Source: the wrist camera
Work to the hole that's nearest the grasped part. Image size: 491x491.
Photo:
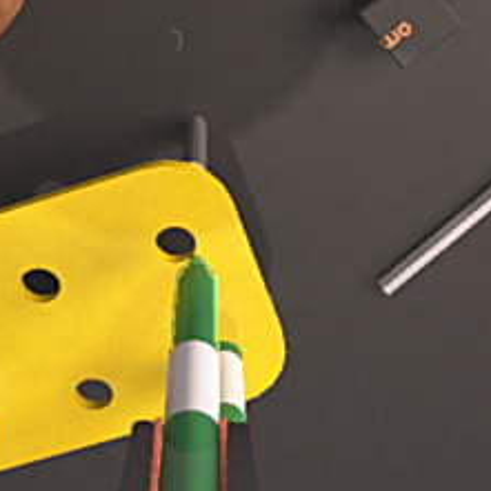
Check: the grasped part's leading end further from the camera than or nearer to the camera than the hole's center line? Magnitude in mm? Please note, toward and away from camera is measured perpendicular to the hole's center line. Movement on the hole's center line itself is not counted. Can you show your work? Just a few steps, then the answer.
Tip at (196,258), hole at (175,244)
Gap along the axis ≈ 7.3 mm
Pushed straight in, it lands at (197,236)
Its miss has a component of 8.7 px nearer to the camera
Scale that way ≈ 4.13 px/mm
Offset = 8.7 / 4.13 = 2.1 mm
Final answer: 2.1 mm nearer
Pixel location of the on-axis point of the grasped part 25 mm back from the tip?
(193,349)
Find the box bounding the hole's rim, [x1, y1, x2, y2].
[154, 226, 196, 262]
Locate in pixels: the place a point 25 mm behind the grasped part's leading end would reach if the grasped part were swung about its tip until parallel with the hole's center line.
(195,349)
